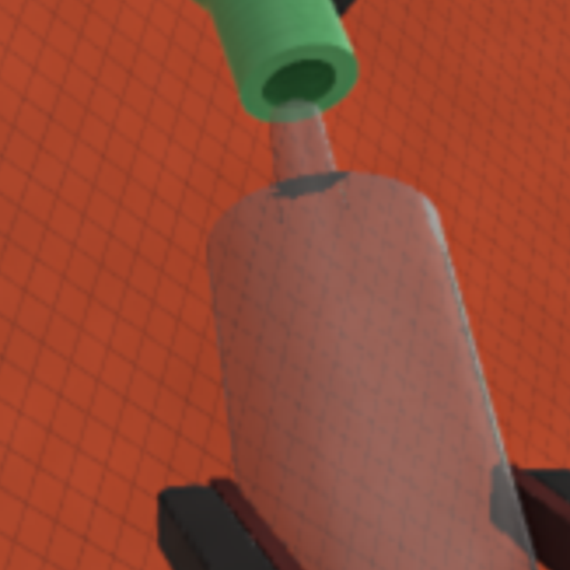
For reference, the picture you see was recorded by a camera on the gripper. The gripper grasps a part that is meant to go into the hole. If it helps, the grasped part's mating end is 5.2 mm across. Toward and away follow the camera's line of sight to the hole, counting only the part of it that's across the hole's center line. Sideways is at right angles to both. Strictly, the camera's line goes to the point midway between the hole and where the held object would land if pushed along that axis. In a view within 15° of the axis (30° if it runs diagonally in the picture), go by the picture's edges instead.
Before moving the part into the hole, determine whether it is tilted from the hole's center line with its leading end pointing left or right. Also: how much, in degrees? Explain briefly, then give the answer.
Leading end at (293,116)
30 mm back along its center line: (355,420)
If it were straight, that would be at (411,424)
The difference has a component of 51.1 px left
At about 15.09 px/mm, that's 51.1 / 15.09 = 3.4 mm
Its tail end leans asin(3.4 / 30) = 7° that way, so its leading end points right
So: 7° right

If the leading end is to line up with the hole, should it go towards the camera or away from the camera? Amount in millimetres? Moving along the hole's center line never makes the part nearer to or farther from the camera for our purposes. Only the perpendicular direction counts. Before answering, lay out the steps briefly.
Leading end at (293,116), hole at (299,84)
Gap along the axis ≈ 2.9 mm
Pushed straight in, it lands at (284,91)
Its miss has a component of 1.8 px away from the camera
Scale that way ≈ 7.21 px/mm
Offset = 1.8 / 7.21 = 0.2 mm
So: 0.2 mm towards

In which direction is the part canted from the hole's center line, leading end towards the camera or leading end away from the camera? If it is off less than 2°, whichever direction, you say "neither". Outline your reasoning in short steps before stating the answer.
If it were straight, the part would be seen about 52° from end-on
It's seen about 48° from end-on
Its tail end leans 52 - 48 = 4° towards the camera, so its leading end points away from the camera
So: away

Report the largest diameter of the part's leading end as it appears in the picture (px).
51

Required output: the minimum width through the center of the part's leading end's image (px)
32

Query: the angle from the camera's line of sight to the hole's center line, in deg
51
